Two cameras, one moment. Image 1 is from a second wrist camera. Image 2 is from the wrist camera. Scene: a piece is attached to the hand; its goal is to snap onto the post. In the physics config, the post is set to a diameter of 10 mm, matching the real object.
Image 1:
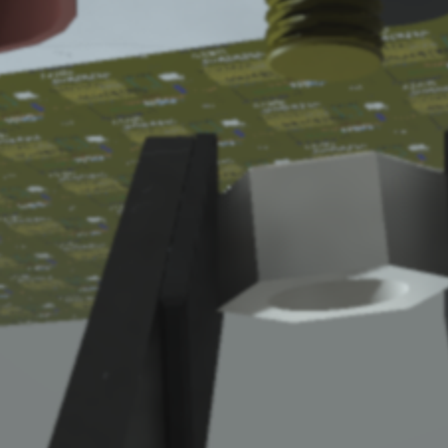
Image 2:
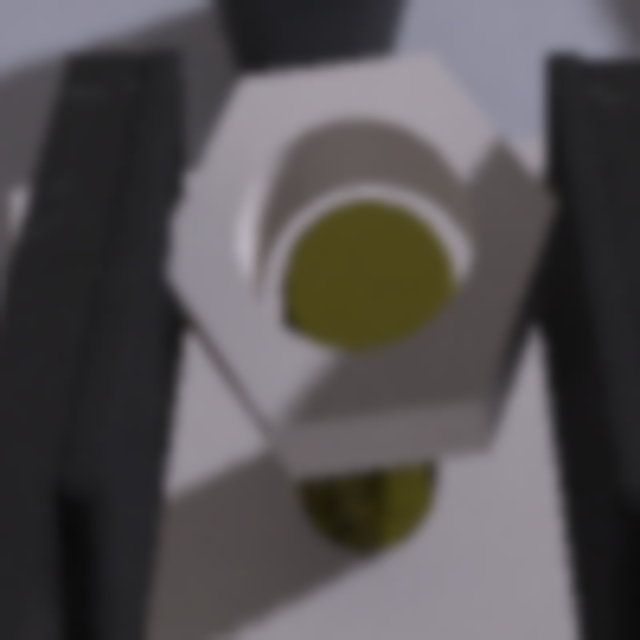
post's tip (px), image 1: [325, 64]
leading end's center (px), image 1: [326, 186]
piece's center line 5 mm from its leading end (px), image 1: [333, 249]
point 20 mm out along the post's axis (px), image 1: [328, 307]
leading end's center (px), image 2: [370, 293]
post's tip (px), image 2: [369, 283]
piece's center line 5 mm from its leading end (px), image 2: [362, 257]
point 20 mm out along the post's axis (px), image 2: [371, 135]
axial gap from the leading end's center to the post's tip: 12 mm
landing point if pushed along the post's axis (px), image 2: [369, 367]
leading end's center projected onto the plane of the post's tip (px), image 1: [324, 45]

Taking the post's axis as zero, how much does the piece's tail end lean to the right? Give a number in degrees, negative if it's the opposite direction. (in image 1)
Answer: 5

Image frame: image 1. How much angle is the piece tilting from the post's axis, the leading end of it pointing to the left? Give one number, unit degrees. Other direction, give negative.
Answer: 5

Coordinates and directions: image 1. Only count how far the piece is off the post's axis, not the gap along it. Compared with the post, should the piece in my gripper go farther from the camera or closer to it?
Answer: It should go farther from the camera.

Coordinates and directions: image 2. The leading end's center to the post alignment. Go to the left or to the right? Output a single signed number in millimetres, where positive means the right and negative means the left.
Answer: 0
